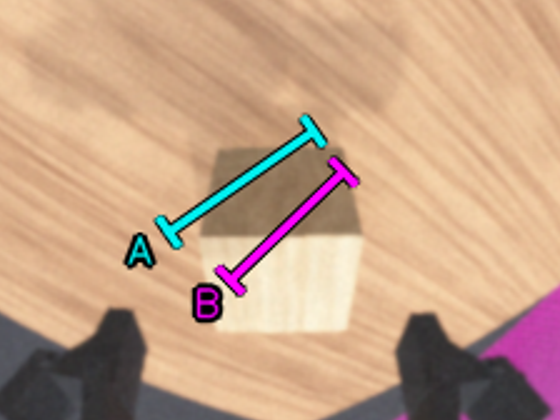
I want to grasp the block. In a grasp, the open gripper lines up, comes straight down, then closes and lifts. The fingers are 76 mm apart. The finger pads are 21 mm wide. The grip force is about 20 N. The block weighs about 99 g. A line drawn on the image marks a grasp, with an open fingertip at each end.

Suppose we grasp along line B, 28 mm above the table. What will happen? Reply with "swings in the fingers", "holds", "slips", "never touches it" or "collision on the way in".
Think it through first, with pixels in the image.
Open fingertips: [230, 280] and [343, 172]
Way in: a finger hits the block at [232, 331].
Answer: collision on the way in
